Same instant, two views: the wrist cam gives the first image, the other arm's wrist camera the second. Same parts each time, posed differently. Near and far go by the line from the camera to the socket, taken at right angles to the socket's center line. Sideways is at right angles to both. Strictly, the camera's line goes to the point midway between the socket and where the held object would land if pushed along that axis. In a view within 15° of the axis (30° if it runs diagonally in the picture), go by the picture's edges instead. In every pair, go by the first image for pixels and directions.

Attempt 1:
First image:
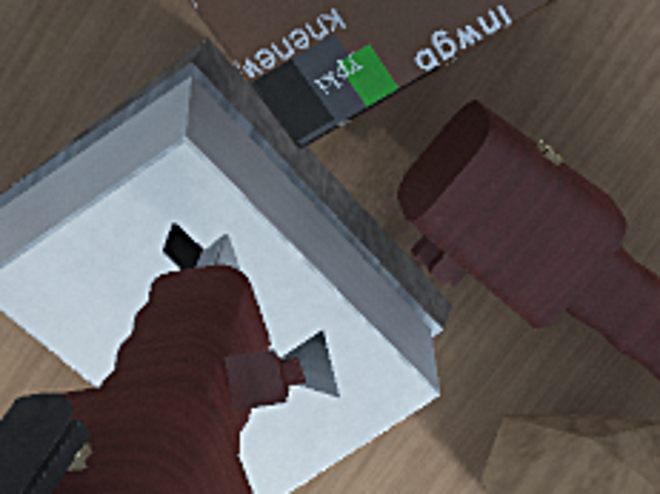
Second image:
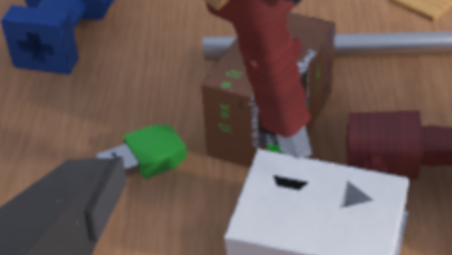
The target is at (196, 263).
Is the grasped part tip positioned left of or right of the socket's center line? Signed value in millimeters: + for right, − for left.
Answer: 4
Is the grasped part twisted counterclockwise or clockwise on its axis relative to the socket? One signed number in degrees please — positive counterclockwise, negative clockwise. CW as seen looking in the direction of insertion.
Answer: -25
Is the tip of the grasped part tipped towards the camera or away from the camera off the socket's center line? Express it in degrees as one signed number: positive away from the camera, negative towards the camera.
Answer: 7
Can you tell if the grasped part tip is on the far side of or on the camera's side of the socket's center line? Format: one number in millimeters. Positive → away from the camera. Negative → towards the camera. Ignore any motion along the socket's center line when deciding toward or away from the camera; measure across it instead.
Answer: -4

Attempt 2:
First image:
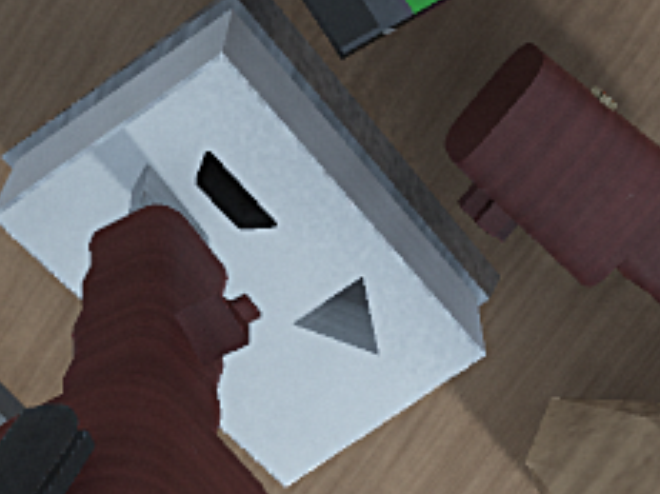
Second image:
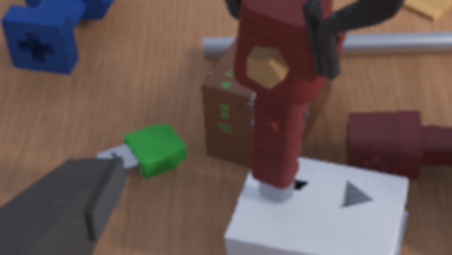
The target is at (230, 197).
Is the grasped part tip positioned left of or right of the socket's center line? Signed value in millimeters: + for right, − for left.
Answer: -7
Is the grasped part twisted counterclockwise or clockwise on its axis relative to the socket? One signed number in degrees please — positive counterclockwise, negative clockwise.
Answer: -8
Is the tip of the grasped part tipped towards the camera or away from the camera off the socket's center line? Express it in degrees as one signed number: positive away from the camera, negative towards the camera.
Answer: -4
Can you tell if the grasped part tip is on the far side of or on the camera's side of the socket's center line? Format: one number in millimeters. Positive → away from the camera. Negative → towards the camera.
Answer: 4

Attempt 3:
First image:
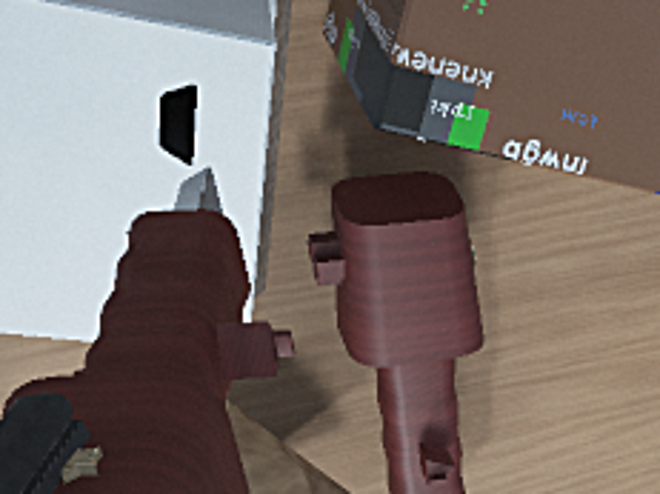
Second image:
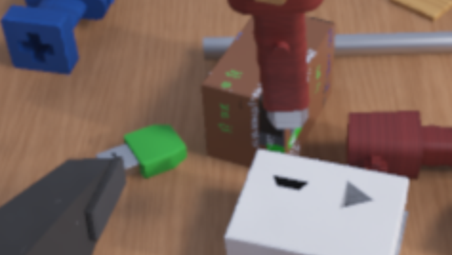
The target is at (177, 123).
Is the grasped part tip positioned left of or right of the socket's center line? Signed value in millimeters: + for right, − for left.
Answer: 3
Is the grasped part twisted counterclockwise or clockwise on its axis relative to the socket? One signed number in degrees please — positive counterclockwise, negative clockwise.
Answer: 16
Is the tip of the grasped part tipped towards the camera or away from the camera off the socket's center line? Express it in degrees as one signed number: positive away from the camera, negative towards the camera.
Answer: 1

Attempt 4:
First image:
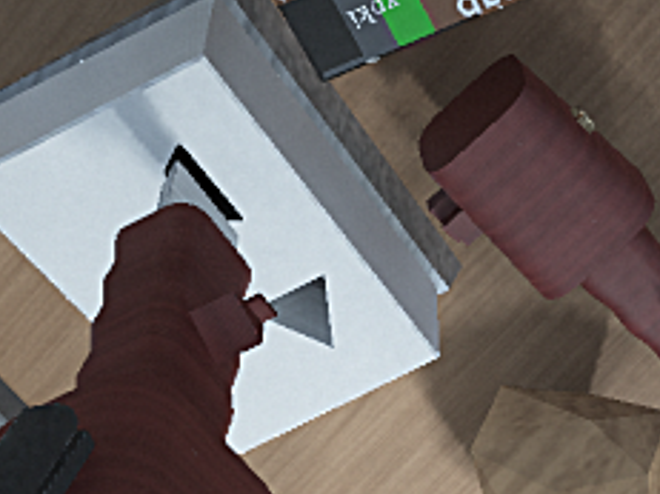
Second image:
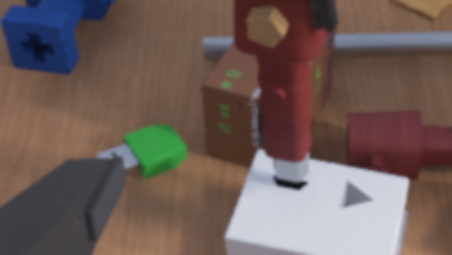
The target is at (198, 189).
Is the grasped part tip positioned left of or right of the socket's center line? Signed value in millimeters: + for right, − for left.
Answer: 0
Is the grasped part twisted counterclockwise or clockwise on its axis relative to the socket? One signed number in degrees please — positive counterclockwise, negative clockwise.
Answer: -1
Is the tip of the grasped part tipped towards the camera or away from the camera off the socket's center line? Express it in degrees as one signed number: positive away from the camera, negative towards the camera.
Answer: 1
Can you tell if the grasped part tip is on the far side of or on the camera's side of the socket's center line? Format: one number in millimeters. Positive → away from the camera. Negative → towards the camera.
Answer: 0

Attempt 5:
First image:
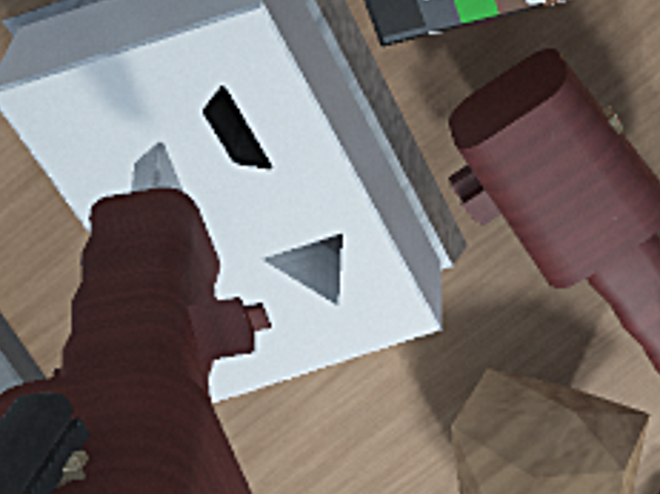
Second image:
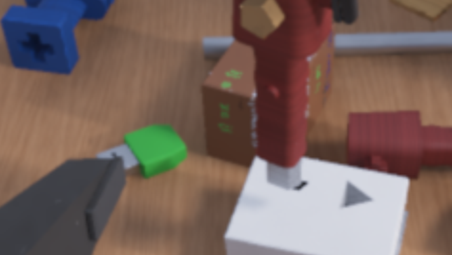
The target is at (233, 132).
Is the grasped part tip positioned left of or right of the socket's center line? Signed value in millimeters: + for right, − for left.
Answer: -6
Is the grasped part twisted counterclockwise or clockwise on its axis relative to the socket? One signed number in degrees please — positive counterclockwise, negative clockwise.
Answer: -11
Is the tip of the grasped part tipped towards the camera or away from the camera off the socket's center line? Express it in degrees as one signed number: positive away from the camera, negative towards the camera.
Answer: 2
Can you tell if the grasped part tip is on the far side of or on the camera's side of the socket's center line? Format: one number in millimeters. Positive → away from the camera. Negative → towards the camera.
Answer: 5
